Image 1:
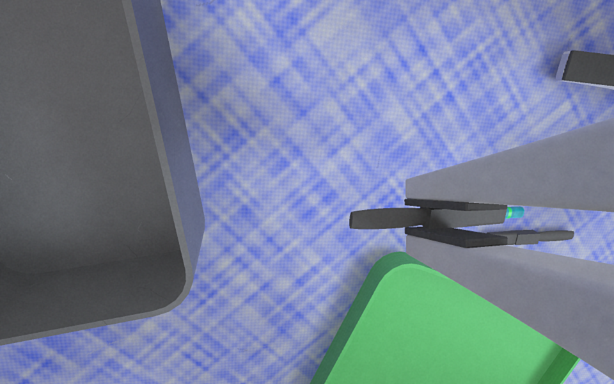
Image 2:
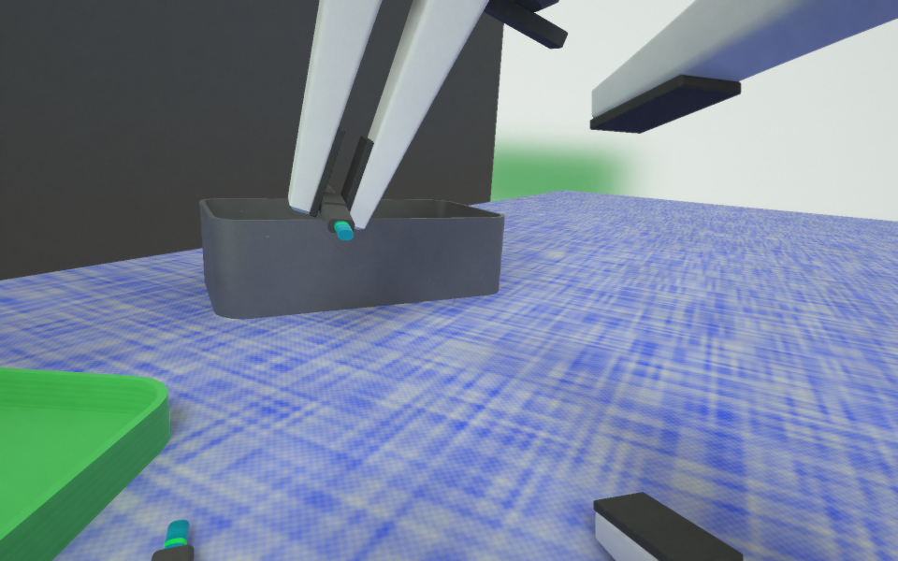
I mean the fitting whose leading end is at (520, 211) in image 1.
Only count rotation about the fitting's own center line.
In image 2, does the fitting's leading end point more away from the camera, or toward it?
toward

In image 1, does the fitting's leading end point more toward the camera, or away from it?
away

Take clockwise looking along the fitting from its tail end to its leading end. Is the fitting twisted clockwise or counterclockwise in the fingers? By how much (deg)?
clockwise, 14°

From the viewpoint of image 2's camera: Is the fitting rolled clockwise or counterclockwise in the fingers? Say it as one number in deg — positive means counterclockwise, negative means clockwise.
14
